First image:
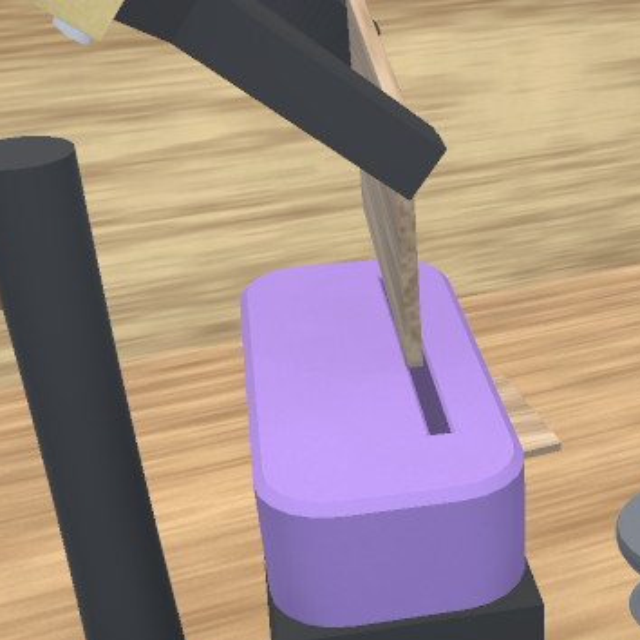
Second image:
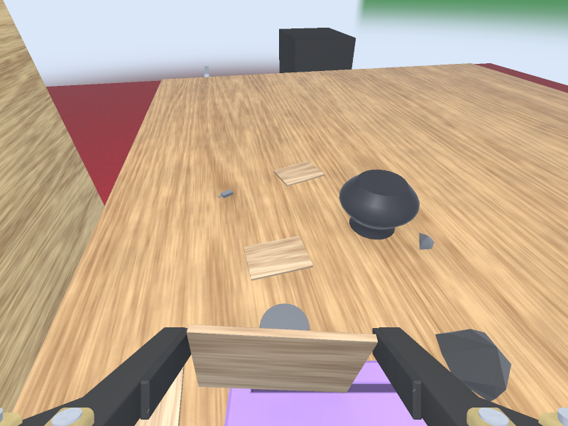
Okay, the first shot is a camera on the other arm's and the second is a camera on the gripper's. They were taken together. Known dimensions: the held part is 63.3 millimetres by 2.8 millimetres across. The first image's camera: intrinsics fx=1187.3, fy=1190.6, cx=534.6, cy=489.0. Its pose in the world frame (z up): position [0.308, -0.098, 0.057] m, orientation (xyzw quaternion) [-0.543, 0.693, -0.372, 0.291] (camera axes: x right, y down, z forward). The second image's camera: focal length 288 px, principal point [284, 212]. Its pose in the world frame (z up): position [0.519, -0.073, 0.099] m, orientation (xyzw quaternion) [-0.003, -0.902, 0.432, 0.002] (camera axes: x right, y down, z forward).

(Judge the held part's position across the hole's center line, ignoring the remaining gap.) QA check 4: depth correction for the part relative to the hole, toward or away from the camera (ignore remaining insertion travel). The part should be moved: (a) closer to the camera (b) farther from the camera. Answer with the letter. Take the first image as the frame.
a
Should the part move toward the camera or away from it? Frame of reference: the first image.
toward
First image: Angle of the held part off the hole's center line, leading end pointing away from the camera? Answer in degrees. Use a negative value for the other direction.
6
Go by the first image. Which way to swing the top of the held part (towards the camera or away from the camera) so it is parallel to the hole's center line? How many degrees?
away, 6°
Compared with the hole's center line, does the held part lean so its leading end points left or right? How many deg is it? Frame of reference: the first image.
0°
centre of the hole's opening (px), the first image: [411, 344]
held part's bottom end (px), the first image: [389, 279]
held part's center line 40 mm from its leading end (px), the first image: [376, 74]
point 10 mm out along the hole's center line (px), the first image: [408, 292]
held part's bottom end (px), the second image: [273, 386]
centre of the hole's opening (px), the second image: [324, 387]
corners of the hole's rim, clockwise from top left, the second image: [251, 383], [395, 383], [397, 391], [251, 391]
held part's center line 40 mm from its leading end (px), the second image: [282, 340]
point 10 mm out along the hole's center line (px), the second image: [326, 377]
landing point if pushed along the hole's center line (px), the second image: [273, 389]
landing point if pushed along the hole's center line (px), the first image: [391, 295]
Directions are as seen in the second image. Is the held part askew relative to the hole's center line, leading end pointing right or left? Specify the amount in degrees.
left, 6°
